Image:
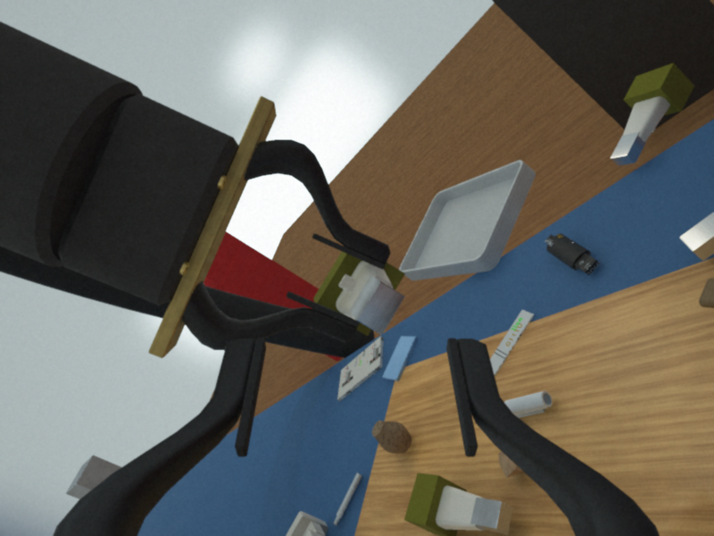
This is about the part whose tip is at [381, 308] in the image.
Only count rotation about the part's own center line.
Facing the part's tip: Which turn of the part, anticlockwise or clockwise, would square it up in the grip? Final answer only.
anticlockwise
